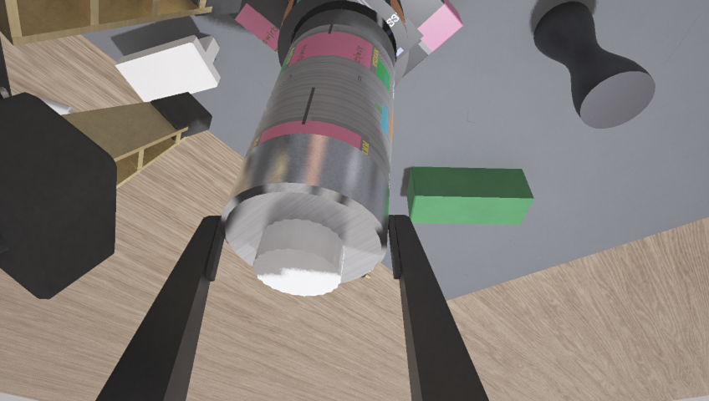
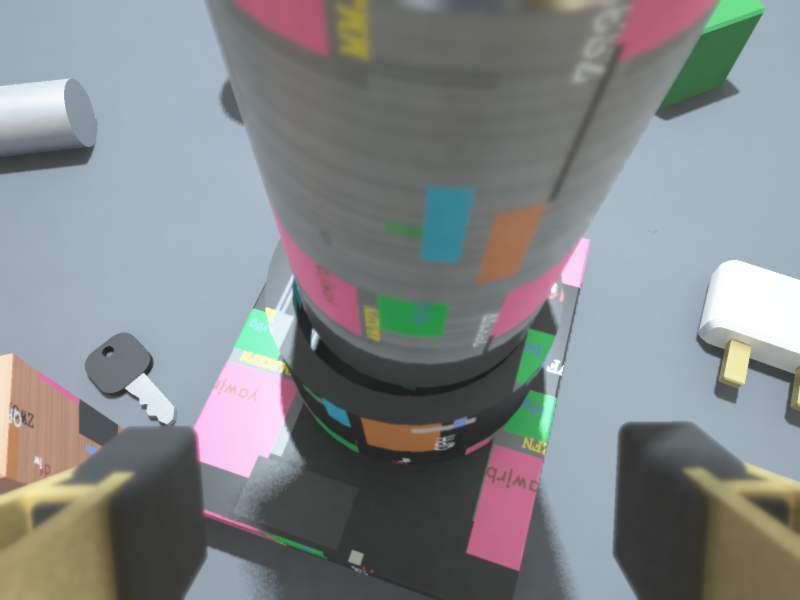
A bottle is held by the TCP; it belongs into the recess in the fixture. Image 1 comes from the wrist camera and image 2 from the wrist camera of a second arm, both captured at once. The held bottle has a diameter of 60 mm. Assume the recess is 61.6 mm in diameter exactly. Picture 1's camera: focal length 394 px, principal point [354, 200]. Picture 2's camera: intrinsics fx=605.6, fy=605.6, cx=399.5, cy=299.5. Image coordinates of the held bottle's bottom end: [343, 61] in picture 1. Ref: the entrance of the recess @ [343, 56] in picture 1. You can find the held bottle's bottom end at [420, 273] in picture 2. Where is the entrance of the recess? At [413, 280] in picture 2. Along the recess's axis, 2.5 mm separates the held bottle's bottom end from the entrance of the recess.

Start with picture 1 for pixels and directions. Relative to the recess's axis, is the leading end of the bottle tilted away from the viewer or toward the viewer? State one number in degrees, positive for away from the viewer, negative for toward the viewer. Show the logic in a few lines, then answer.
Leading end at [343, 61]
50 mm back along its center line: [331, 113]
If it were straight, that would be at [340, 113]
The difference has a component of 0.7 px away from the viewer
At about 1.69 px/mm, that's 0.7 / 1.69 = 0.4 mm
Its back end leans asin(0.4 / 50) = 0° that way
Final answer: 0
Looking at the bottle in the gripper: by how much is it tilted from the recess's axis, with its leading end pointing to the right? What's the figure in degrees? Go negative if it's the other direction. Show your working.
Leading end at [343, 61]
50 mm back along its center line: [331, 113]
If it were straight, that would be at [340, 113]
The difference has a component of 8.6 px to the left
At about 2.04 px/mm, that's 8.6 / 2.04 = 4.2 mm
Its back end leans asin(4.2 / 50) = 5° that way, so its leading end points to the right
Final answer: 5
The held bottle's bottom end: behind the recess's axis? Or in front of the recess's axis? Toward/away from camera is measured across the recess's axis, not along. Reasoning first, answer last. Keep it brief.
Picture 1: leading end at [343, 61], recess at [343, 56]
Picture 2: leading end at [420, 273], recess at [413, 280]
Let g be the gap along the axis, d the offset away from picture 1's camera, and s the offset to the right in picture 1
s ≈ 0.0 mm
In picture 1 it looks 2.8 mm out along the axis: 0.47 g + 0.88 d = 2.8
In picture 2 it looks 1.7 mm across the axis (right is positive): 0.93 d - 0.38 s = 1.7
Solving: g = 2.5 mm, d = 1.8 mm
Final answer: Behind
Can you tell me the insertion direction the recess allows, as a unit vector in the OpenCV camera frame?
[0.01, -0.75, 0.67]
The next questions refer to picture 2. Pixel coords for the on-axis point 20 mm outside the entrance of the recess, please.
[413, 236]
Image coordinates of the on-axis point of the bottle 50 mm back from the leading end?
[433, 145]
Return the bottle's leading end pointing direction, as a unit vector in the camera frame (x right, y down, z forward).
[-0.02, 0.41, 0.91]
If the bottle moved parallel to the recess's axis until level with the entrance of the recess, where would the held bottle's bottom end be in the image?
[420, 278]
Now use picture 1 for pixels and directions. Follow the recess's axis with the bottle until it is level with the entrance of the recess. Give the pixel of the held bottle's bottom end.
[343, 59]
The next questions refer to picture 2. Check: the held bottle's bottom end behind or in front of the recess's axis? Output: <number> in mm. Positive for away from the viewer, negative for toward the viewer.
0.7
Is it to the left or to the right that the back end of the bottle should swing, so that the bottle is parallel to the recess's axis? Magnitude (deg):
Left, 2°
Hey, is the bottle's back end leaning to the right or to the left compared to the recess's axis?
Right
